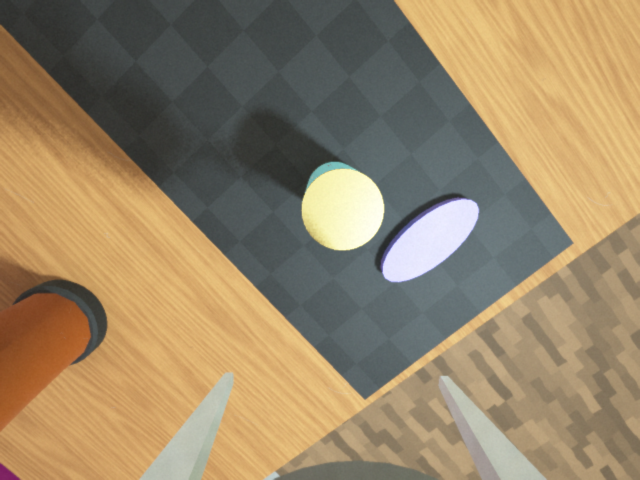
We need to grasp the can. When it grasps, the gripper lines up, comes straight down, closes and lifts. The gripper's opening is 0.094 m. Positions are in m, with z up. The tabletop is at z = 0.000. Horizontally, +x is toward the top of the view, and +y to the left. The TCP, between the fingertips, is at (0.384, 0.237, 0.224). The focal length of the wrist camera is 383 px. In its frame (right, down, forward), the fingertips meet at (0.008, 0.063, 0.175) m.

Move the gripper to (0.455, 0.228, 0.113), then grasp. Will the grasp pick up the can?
Yes.

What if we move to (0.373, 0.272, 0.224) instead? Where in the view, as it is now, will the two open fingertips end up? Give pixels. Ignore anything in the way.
(158, 398) and (362, 401)

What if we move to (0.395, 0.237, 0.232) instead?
(228, 365) and (446, 368)

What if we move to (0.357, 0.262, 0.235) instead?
(175, 444) and (386, 447)

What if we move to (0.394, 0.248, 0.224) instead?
(207, 358) and (416, 361)
